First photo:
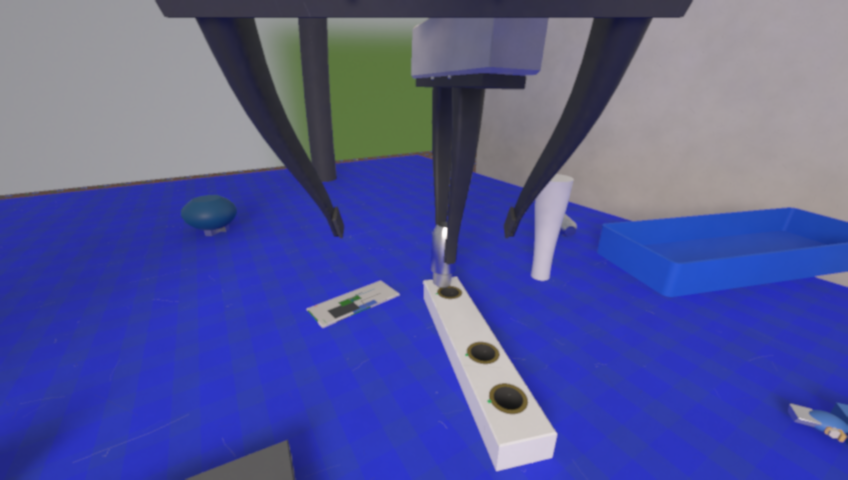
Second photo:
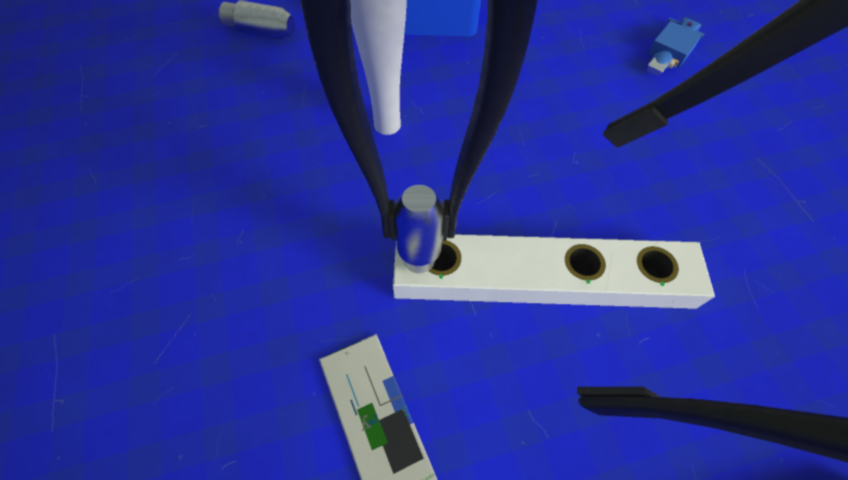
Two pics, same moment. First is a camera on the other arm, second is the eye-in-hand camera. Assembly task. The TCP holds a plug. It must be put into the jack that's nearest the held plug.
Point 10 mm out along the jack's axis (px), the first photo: (449, 280)
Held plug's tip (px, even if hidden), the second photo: (419, 261)
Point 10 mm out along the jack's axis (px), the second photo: (442, 247)
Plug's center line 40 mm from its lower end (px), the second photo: (419, 212)

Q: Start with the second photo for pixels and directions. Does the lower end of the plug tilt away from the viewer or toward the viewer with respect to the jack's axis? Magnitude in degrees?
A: Toward, 3°

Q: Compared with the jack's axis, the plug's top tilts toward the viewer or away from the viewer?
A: Away
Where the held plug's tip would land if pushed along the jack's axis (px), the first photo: (441, 285)

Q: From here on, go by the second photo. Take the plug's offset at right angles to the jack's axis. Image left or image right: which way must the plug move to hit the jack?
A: Image right

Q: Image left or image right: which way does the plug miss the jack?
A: Image left
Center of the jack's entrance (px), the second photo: (441, 257)

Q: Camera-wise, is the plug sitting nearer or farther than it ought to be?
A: nearer

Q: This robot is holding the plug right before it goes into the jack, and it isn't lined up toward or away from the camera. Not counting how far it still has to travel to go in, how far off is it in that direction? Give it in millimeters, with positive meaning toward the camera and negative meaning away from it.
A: +3.4 mm
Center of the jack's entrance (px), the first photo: (449, 292)
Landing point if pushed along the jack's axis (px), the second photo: (419, 262)
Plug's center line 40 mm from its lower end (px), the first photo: (445, 236)
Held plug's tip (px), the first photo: (441, 284)
